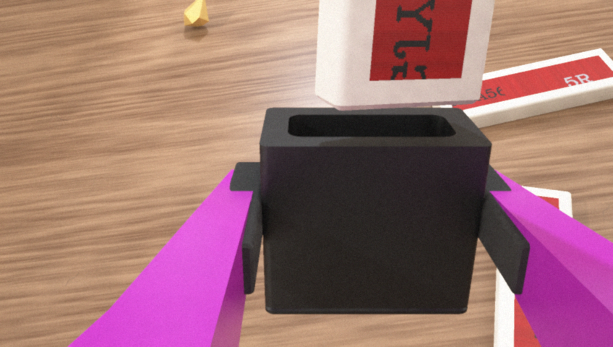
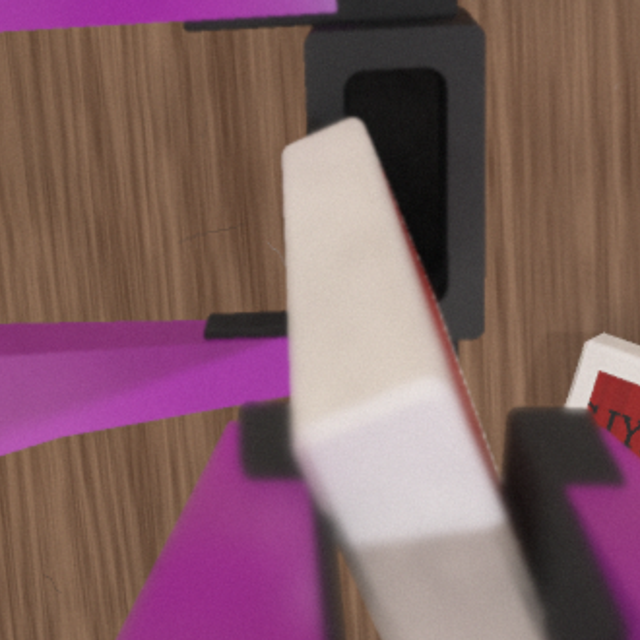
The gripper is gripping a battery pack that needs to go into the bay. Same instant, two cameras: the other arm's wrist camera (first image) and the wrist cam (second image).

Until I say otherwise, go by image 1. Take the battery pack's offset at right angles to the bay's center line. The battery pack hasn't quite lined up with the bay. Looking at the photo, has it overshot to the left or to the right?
It has overshot to the right.
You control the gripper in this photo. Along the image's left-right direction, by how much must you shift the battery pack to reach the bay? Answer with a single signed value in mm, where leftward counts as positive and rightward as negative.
+4.9 mm
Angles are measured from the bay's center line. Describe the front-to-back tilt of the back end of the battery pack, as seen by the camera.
Leaning away from the camera
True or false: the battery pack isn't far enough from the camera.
True
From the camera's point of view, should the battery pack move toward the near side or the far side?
Toward the far side.
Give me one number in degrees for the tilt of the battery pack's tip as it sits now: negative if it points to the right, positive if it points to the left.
+2°
